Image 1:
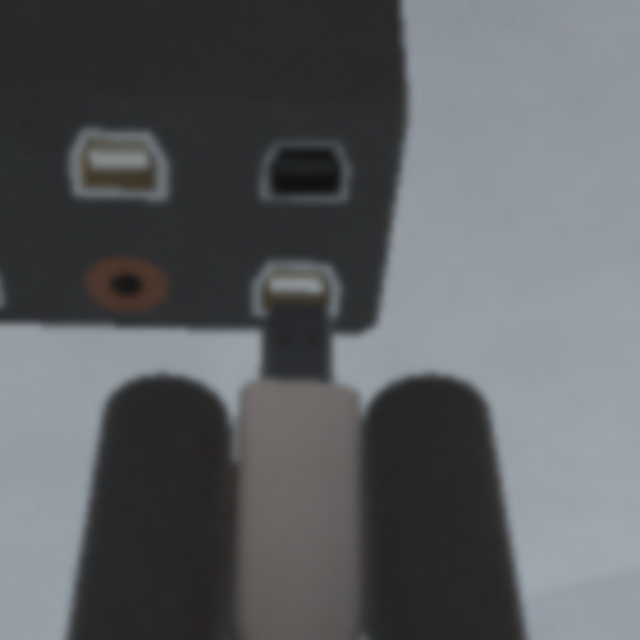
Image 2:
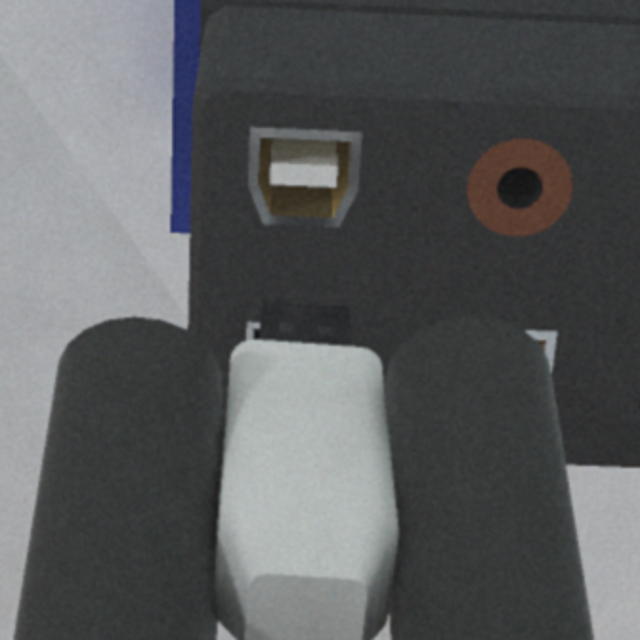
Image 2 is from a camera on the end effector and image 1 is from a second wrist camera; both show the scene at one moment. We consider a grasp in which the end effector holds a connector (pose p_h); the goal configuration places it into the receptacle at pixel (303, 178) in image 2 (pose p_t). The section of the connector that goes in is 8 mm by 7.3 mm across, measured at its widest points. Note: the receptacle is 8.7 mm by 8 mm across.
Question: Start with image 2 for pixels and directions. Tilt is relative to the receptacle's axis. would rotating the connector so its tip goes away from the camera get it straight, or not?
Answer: no

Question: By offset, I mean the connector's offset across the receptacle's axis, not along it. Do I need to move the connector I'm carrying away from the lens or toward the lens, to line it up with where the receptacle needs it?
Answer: I need to move it toward the lens.
